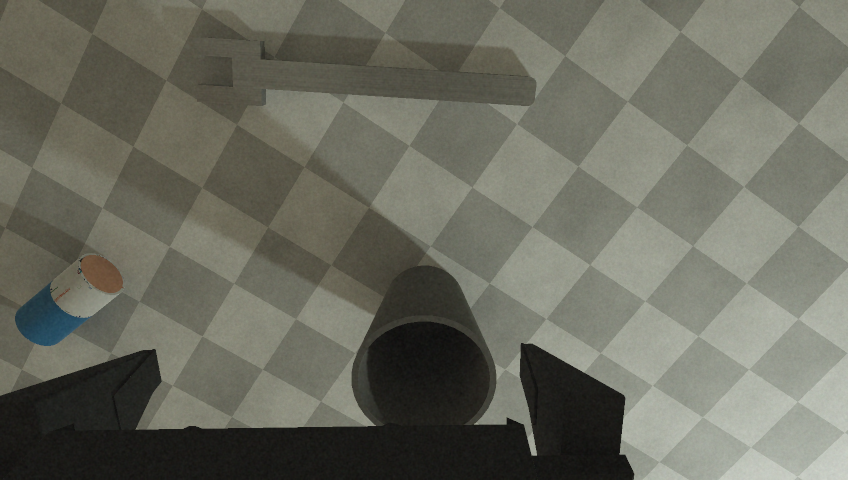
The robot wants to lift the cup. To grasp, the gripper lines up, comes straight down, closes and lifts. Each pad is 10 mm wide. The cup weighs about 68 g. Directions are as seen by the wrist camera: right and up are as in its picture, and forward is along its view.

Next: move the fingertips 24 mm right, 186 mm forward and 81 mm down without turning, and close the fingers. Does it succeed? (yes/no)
no

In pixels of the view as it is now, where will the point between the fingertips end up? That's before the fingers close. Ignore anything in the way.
(428, 433)

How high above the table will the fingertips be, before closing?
82 mm

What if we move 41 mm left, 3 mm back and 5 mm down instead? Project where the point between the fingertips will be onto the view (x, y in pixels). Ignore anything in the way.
(175, 385)

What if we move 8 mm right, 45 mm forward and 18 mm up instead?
(382, 281)

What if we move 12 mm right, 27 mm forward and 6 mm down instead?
(390, 363)

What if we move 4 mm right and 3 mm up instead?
(355, 350)

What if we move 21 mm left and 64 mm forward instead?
(306, 325)

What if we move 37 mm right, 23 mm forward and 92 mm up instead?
(474, 35)

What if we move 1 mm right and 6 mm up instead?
(344, 340)

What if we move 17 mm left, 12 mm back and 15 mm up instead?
(258, 310)
